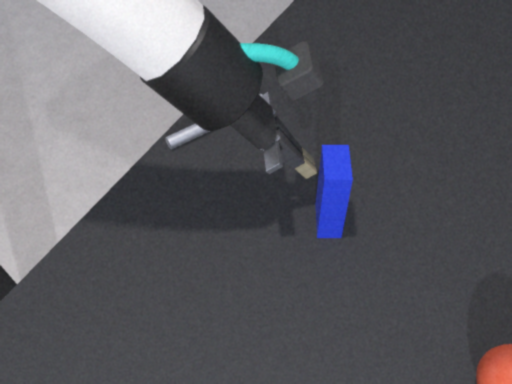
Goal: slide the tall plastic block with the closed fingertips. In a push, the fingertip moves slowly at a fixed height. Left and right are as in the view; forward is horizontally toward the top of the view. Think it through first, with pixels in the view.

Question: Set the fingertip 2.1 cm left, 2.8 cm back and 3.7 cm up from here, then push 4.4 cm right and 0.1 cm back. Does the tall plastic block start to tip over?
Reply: Center of mass: (332, 193)
Path: (291, 165) to (338, 166)
The push is 9.0 cm up, and the edge of the base is 1.2 cm past the center of mass.
Tipping takes table friction over about 0.1, and most tables have more.
Answer: Yes.
